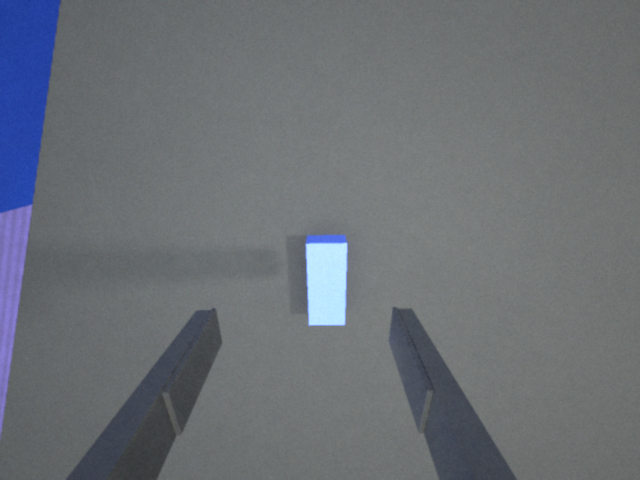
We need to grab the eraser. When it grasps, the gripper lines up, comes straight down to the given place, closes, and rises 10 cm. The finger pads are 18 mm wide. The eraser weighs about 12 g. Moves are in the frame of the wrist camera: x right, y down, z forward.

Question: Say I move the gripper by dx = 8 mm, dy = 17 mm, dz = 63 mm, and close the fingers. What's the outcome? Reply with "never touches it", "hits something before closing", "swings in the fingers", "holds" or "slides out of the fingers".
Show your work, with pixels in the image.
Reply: Open fingertips: (268, 320) and (376, 319)
Their height above the table: 5 mm
Way in: clear.
The fingers overlap it by 7 mm from their tips.
Width at the pads: 21 mm
Once gripped, the pads press on it head-on.
Weight: about 12 g
Center of mass: (326, 281), 25 mm horizontally from the middle of where it's gripped
The pads can hold that.
Answer: holds
